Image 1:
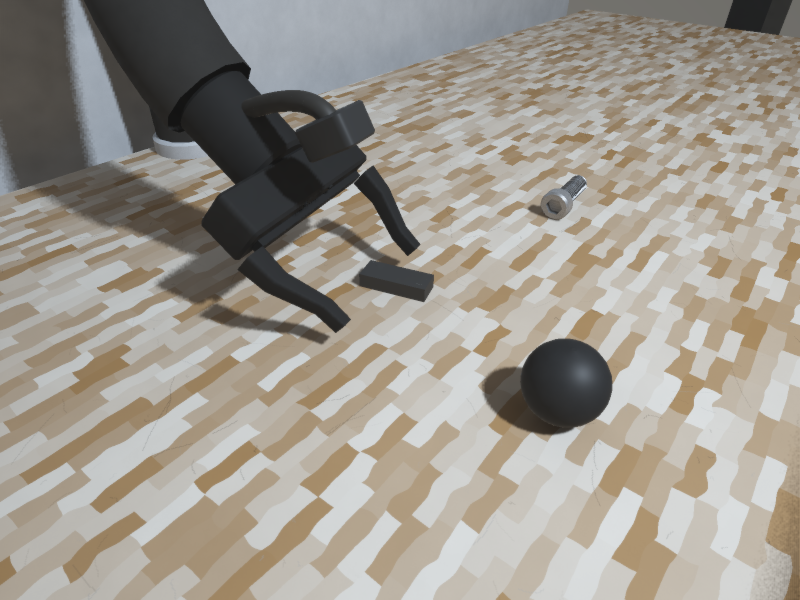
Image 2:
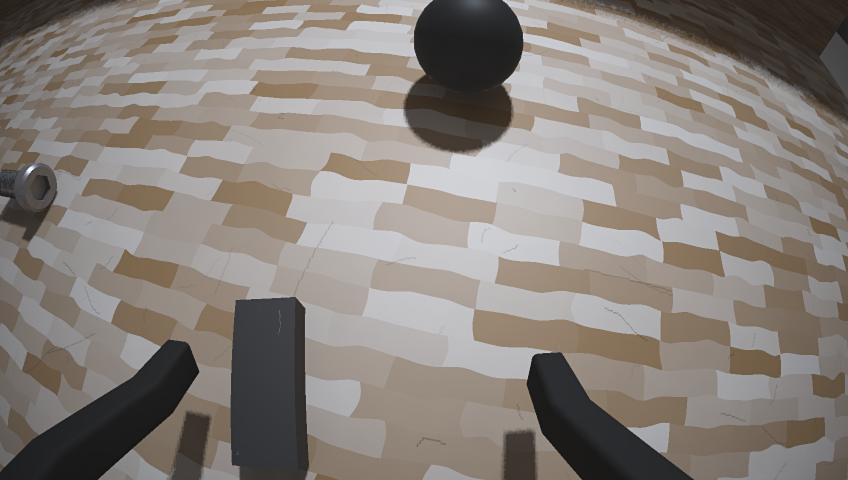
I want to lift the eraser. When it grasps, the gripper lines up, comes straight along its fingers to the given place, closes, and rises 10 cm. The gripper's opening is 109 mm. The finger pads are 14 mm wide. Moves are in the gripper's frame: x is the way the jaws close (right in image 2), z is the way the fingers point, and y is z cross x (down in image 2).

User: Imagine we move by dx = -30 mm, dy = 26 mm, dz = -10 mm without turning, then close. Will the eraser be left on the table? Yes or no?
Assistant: No

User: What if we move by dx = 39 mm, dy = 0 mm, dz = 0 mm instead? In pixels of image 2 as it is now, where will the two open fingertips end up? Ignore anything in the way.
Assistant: [299, 369] and [636, 361]

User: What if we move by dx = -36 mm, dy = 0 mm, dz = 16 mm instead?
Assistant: [142, 324] and [412, 343]

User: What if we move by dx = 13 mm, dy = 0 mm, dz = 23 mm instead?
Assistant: [250, 324] and [549, 327]

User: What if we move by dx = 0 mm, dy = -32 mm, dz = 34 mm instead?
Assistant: [216, 233] and [517, 233]

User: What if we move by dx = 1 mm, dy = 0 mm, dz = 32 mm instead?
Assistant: [232, 309] and [511, 315]
